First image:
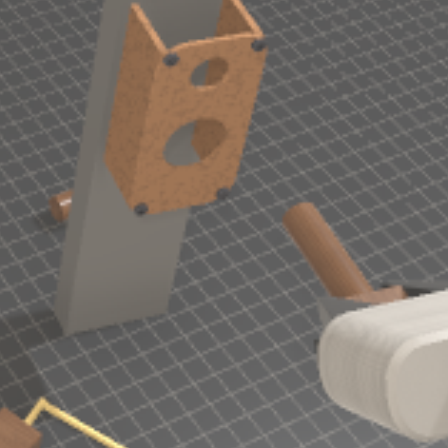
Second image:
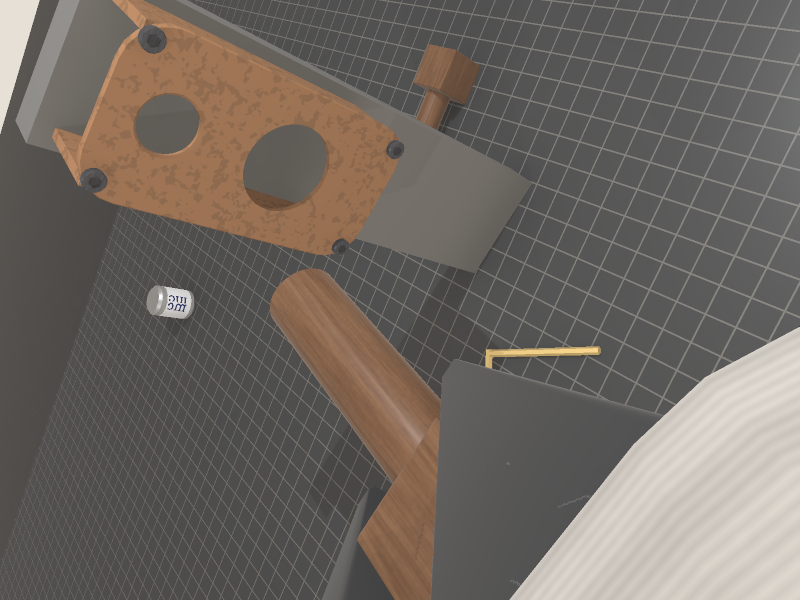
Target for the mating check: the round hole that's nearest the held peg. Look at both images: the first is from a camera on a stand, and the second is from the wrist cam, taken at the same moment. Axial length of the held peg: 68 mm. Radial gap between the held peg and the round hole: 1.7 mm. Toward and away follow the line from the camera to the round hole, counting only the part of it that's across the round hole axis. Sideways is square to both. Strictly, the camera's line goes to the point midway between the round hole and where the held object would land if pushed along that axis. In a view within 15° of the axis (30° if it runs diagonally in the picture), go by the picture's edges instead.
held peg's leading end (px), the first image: [298, 216]
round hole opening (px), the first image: [210, 74]
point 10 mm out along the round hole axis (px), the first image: [221, 91]
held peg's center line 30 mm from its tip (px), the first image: [340, 276]
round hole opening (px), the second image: [169, 126]
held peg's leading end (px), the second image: [303, 299]
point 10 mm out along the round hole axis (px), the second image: [182, 142]
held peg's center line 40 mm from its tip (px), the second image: [420, 444]
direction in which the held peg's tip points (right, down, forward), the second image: [-0.54, -0.55, 0.64]
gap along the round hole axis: 78.1 mm
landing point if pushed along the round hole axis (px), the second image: [167, 131]
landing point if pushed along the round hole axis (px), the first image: [206, 75]
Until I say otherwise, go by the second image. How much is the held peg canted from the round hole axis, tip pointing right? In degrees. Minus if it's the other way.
1
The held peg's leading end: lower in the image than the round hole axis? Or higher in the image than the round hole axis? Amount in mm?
lower, 1.1 mm
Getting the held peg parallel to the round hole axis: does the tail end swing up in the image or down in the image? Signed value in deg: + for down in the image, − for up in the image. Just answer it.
1
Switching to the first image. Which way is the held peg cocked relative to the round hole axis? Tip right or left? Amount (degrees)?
left, 1 deg
